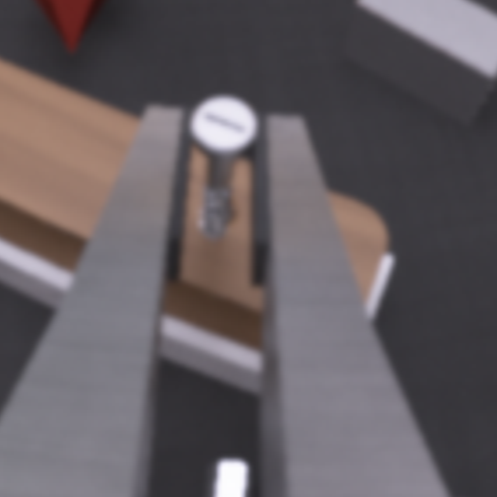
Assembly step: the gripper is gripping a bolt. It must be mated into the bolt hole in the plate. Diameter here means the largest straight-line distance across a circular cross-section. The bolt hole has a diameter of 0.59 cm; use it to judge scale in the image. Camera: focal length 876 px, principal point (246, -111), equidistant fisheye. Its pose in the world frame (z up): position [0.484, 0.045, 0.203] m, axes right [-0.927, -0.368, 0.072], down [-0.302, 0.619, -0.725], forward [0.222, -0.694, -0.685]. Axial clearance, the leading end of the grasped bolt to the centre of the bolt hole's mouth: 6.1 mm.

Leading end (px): (213, 228)
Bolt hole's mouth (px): (220, 210)
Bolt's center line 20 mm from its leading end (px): (218, 179)
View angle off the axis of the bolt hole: 26°
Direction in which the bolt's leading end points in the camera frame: [-0.07, 0.73, 0.68]
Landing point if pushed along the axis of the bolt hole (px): (212, 241)
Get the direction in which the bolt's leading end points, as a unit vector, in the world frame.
[0.00, 0.00, -1.00]
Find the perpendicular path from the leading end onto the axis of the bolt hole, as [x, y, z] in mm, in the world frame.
[1.1, -6.7, 0.0]
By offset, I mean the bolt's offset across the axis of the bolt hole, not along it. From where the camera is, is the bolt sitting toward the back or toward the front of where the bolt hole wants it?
front
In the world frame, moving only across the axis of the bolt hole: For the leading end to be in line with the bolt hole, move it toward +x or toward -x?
+x
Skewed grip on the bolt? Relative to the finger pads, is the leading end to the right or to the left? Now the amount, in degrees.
0°
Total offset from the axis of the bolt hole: 7 mm
